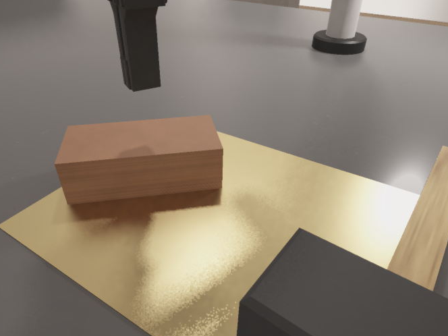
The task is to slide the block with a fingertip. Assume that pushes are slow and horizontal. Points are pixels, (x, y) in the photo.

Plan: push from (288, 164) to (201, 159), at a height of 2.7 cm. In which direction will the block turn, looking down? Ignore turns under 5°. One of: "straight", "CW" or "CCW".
straight
